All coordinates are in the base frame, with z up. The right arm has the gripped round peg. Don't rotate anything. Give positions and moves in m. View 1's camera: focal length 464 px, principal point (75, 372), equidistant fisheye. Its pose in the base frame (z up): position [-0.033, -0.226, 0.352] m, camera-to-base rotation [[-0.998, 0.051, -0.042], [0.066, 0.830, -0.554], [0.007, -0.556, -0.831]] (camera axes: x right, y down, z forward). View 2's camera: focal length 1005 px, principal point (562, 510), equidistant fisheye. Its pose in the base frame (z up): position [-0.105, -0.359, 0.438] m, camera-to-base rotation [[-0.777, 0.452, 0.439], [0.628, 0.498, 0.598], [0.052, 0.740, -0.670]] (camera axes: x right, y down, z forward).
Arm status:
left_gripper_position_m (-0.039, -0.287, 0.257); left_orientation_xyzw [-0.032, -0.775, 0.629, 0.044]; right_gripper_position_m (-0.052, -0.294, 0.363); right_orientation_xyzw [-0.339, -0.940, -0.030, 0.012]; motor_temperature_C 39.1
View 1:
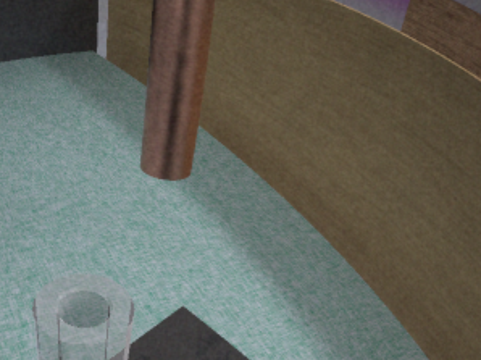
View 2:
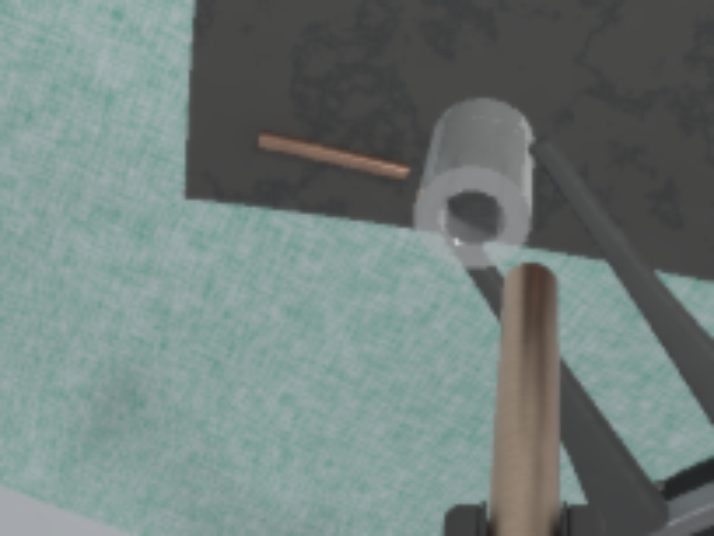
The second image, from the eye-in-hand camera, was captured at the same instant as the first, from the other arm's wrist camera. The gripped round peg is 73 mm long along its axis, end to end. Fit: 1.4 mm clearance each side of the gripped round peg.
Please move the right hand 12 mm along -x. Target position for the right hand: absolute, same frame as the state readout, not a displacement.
(-0.064, -0.294, 0.363)
